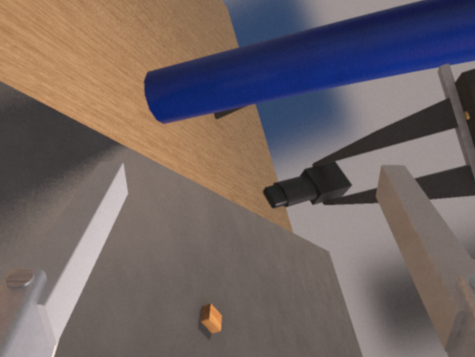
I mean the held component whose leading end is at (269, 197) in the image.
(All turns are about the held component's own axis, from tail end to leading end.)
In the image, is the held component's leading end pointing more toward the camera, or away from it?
Toward

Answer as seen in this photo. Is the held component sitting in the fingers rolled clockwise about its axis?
No
